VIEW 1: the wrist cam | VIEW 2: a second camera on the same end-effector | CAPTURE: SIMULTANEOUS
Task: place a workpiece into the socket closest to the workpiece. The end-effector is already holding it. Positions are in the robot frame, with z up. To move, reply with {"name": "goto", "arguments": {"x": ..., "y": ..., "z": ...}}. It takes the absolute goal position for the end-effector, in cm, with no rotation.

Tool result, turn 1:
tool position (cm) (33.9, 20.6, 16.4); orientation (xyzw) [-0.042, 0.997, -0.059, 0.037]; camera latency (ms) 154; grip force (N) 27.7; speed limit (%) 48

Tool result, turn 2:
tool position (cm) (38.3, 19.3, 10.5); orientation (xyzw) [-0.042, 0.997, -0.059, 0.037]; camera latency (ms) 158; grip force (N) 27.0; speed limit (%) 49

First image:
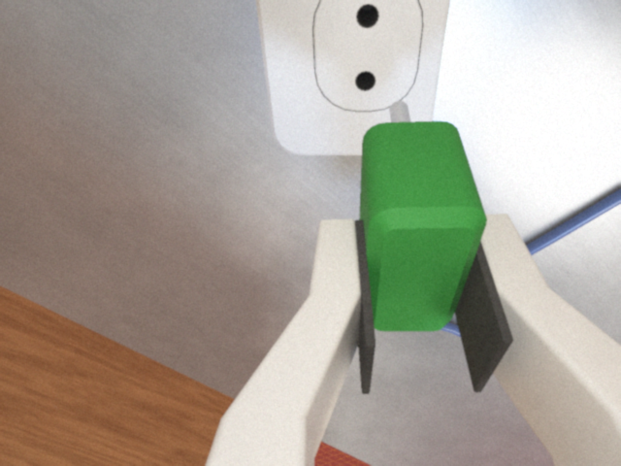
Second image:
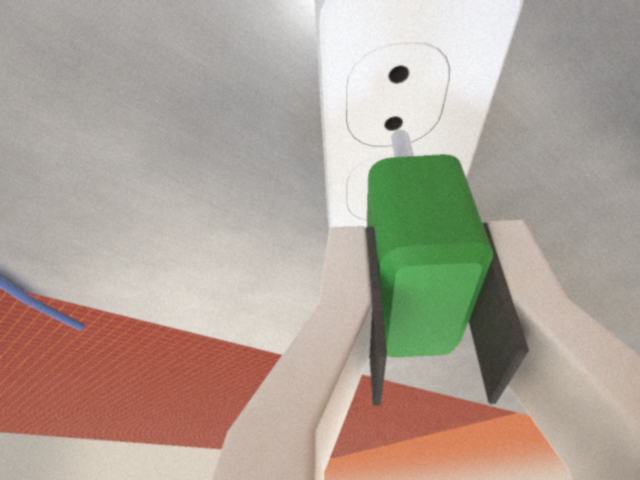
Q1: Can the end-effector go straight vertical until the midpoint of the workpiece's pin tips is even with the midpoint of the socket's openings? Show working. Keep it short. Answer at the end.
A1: Now at (38.3, 19.3, 10.5)
Move by (0.0, 0.0, -3.7)
x: 38.3 + 0.0 = 38.3
y: 19.3 + 0.0 = 19.3
z: 10.5 - 3.7 = 6.8
So: {"name": "goto", "arguments": {"x": 38.3, "y": 19.3, "z": 6.8}}
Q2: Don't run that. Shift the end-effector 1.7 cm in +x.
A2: {"name": "goto", "arguments": {"x": 40.0, "y": 19.3, "z": 10.5}}
